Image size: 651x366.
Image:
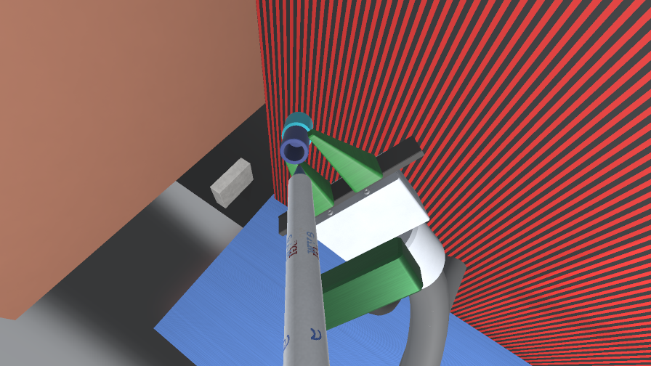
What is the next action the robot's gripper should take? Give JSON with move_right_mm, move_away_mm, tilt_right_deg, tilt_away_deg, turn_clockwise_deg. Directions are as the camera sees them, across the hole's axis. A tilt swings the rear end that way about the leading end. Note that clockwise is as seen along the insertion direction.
{"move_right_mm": -4.3, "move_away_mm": 3.3, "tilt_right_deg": -5, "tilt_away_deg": 2, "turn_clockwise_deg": 0}
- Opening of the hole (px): x=294, y=152
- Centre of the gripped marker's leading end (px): x=299, y=164
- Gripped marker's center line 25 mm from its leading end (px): x=300, y=187
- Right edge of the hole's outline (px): x=304, y=153
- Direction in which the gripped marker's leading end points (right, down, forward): [-0.09, -0.51, 0.85]
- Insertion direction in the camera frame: [0.00, -0.53, 0.84]
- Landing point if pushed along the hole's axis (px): x=301, y=148
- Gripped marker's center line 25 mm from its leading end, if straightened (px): x=295, y=188
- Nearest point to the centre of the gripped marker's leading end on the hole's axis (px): x=291, y=168
